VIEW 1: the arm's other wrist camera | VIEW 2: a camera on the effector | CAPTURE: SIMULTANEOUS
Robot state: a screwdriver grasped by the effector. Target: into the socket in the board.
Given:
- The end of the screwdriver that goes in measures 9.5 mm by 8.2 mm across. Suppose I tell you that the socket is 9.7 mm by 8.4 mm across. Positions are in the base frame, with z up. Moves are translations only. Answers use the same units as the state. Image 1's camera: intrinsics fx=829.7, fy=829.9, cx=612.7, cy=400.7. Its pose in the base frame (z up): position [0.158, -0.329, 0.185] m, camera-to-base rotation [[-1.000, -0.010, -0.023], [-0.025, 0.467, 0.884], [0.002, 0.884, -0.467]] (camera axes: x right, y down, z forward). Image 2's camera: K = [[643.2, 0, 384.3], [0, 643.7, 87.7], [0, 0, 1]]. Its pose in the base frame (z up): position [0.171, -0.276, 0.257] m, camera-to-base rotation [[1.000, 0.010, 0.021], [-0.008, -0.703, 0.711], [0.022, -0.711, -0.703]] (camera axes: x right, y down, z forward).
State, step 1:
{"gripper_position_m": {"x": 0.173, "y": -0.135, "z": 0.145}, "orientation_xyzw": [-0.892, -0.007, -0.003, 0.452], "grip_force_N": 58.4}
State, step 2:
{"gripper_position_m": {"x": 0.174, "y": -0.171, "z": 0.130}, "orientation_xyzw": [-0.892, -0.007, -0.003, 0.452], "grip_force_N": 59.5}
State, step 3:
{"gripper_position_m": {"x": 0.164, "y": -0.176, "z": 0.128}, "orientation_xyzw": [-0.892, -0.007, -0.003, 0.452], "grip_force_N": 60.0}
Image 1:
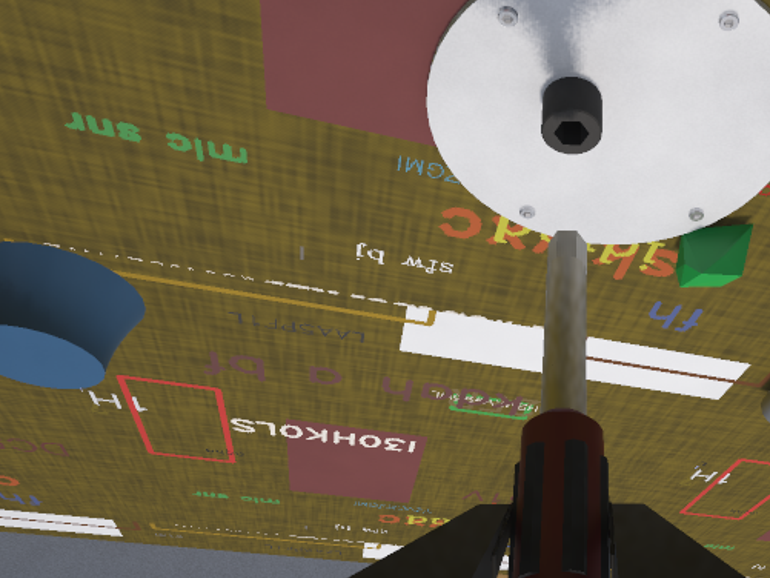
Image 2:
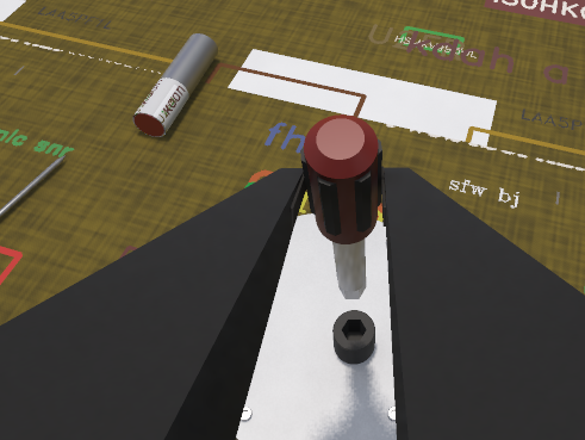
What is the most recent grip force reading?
60.0 N
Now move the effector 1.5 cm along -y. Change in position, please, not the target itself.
{"x": 0.000, "y": -0.015, "z": 0.000}
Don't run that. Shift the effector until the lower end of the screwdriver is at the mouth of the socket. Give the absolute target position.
{"x": 0.164, "y": -0.172, "z": 0.088}
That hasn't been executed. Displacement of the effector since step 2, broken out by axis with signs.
{"x": -0.010, "y": -0.005, "z": -0.002}
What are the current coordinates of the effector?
{"x": 0.164, "y": -0.176, "z": 0.128}
